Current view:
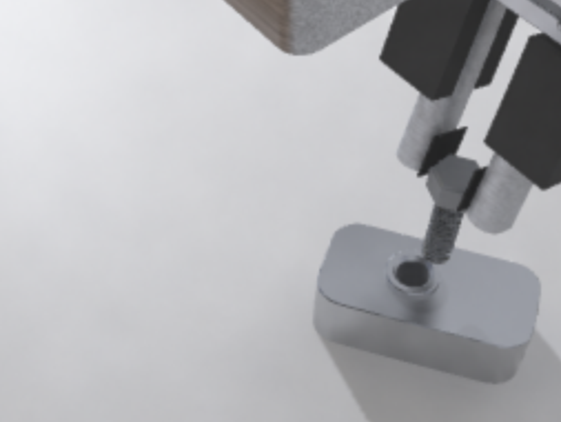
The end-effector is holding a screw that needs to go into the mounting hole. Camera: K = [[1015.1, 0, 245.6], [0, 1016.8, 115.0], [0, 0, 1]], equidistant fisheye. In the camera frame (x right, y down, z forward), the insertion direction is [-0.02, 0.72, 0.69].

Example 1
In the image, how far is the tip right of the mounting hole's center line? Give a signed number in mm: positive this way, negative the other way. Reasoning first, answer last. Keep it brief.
Tip at x=435, y=253, mounting hole at x=413, y=271
Gap along the axis ≈ 10.7 mm
Pushed straight in, it lands at x=430, y=273
Its miss has a component of 17.2 px right
Scale that way ≈ 3.0 px/mm
Offset = 17.2 / 3.0 = 5.7 mm
Answer: 5.7
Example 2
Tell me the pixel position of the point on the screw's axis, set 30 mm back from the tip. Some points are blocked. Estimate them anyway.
x=454, y=189
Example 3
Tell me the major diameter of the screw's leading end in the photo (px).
29 px
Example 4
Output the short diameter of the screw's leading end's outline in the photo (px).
22 px
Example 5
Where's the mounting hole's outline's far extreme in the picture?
x=416, y=258
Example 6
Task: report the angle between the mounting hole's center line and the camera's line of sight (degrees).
39°
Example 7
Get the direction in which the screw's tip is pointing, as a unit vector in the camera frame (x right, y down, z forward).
[-0.06, 0.74, 0.67]
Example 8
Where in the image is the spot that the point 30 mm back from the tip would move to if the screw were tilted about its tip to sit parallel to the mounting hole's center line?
x=451, y=191
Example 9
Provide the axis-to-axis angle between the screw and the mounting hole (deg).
3°
